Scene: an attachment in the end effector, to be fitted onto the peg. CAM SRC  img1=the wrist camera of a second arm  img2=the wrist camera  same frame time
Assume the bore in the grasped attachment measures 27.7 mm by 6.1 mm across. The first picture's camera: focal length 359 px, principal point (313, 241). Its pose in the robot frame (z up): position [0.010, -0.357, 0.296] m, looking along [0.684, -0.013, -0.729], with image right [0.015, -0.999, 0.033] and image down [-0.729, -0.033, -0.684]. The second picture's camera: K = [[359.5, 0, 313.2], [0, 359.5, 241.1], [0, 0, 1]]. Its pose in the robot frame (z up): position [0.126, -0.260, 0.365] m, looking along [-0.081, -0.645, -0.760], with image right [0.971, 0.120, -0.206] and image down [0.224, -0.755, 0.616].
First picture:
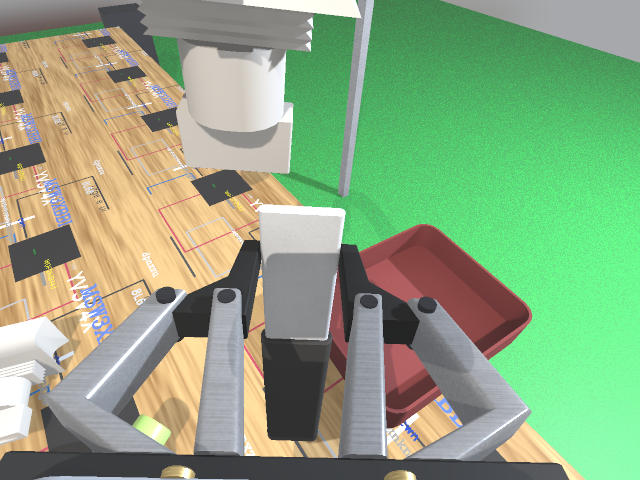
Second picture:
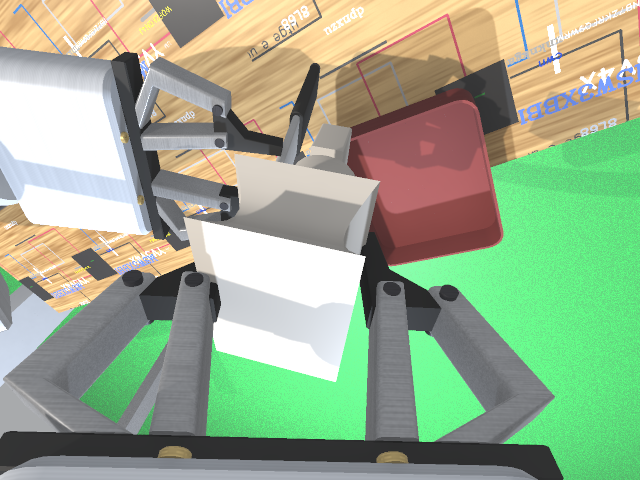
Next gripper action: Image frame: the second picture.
Tilt the attachment's tail end 6.6° right and 3.8° toward the camera, pivoting on its leading end. Twist it 2.6° clockwise, as seen from its tail end. Move the attachment 21.8 mm left and 25.0 mm away from the camera. Then push it straight on.
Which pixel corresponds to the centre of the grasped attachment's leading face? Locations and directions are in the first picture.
(240, 160)
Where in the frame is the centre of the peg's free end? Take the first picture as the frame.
(302, 210)
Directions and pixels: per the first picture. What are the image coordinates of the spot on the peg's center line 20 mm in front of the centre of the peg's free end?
(304, 147)
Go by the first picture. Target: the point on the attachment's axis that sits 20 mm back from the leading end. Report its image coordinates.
(237, 104)
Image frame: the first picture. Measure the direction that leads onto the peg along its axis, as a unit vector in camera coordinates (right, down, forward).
[-0.06, 0.75, 0.66]
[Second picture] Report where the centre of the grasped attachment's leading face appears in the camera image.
(333, 162)
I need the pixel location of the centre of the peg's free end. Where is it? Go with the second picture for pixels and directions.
(274, 193)
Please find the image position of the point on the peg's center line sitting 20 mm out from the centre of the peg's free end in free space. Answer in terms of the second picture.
(265, 219)
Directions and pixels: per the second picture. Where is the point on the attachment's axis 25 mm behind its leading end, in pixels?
(319, 196)
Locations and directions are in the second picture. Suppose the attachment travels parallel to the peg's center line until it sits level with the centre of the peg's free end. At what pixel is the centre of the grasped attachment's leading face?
(333, 160)
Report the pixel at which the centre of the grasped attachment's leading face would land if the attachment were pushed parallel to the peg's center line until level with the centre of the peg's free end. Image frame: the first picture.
(240, 164)
